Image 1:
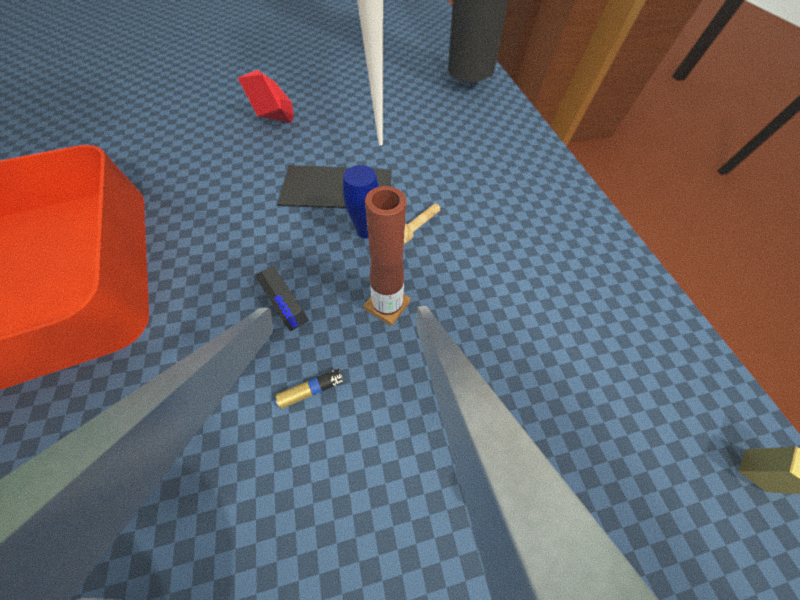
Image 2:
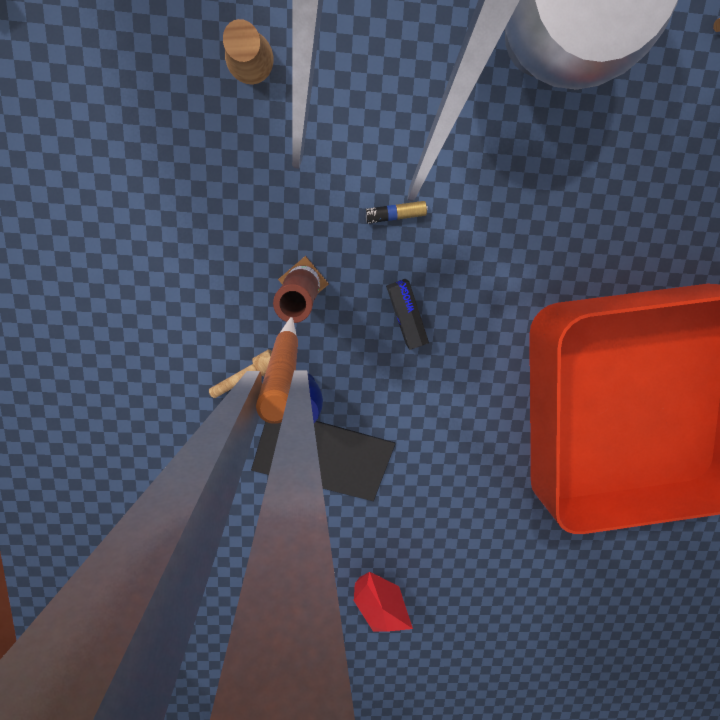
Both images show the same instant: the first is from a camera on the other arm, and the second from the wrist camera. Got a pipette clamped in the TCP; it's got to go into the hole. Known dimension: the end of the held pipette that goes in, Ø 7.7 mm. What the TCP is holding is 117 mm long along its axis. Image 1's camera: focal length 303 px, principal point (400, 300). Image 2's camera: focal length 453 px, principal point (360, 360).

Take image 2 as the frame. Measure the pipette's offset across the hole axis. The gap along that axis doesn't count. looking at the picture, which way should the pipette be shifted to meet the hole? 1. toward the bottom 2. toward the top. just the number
2
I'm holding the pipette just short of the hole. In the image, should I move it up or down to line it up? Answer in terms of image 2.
up
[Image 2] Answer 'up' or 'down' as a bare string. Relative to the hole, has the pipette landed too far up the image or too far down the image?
down
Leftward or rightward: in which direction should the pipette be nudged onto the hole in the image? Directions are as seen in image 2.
Leftward
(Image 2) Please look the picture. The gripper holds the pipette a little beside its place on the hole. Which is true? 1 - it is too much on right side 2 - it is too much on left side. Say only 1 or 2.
1
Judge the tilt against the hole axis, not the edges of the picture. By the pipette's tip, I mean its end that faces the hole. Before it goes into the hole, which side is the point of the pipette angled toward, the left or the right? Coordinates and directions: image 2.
It's angled toward the left.
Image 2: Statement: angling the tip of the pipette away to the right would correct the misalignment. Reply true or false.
true
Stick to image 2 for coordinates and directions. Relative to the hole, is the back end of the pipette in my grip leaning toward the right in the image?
Yes
